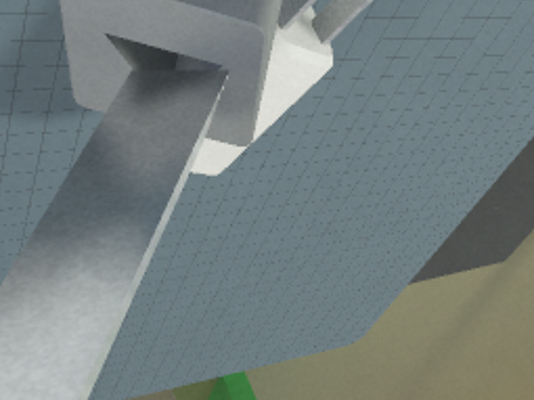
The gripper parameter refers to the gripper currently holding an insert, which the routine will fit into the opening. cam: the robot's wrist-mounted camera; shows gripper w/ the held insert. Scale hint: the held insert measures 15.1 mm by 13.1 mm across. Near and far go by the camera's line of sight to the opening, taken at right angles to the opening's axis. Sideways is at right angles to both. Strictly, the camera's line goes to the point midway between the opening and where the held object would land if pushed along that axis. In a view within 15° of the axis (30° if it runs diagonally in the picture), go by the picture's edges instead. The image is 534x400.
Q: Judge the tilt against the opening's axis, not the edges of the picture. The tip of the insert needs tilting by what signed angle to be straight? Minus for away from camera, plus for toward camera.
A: +21°
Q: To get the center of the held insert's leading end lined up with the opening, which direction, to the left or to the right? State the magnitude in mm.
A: 4.2 mm left
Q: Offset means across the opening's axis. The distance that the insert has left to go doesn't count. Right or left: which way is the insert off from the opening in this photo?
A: It's off to the right.
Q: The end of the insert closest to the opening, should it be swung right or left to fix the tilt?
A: It should be swung left.
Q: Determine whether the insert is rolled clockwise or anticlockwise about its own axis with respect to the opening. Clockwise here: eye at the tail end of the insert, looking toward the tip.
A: Anticlockwise
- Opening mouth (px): (164, 70)
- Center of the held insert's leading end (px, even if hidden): (189, 94)
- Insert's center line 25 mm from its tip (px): (144, 183)
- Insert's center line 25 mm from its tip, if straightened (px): (155, 229)
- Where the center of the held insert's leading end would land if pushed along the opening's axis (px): (191, 84)
